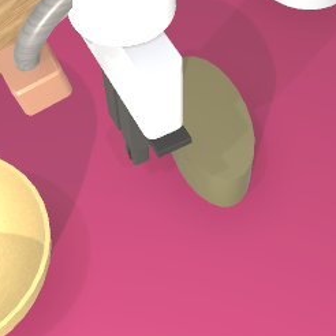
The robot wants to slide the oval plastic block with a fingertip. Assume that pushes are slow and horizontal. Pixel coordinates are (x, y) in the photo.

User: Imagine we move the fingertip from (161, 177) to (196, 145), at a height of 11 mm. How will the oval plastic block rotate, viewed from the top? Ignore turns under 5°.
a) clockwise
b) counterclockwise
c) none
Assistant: c
